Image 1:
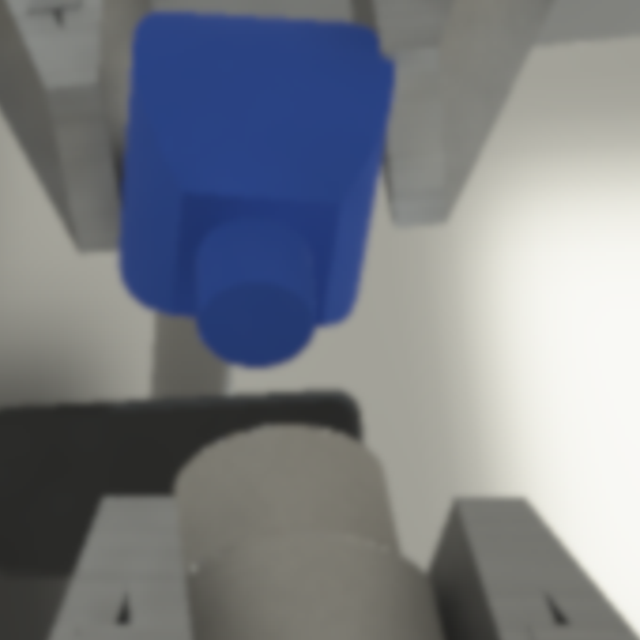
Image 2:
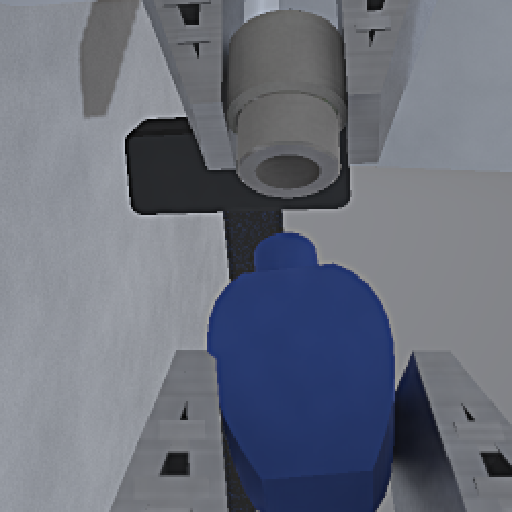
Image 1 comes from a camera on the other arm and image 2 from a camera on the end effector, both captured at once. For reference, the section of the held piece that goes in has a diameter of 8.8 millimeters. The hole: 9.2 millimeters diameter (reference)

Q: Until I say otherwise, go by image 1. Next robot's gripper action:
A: Tilt the held piece's tail end 4° left and 12° to the near side, pivoting on its tip. Move the held piece 5 mm to the far side. Then push it straight in.

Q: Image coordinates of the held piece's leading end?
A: (256, 326)

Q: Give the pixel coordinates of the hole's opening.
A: (278, 482)

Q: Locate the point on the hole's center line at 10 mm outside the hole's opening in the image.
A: (261, 367)

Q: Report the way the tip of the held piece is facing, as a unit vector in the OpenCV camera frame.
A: [-0.11, 0.55, -0.83]

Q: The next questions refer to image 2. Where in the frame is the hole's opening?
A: (288, 172)

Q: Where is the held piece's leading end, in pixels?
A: (284, 251)

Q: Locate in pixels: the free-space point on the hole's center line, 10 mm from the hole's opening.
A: (289, 234)

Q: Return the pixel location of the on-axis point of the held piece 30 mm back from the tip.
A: (313, 457)

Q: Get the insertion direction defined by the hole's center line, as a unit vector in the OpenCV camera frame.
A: [0.06, -0.83, 0.56]

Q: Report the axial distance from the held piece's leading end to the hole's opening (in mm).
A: 10 mm

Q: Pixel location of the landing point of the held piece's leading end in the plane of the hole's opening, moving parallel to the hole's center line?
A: (283, 190)

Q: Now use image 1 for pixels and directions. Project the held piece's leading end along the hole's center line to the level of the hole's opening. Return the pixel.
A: (273, 441)

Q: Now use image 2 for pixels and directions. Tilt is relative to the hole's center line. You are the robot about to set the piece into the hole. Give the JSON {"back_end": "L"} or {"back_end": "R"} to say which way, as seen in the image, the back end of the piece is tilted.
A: {"back_end": "R"}

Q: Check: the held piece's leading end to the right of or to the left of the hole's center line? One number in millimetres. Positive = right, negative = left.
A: -1

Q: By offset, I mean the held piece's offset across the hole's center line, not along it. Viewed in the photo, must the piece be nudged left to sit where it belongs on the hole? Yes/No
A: No
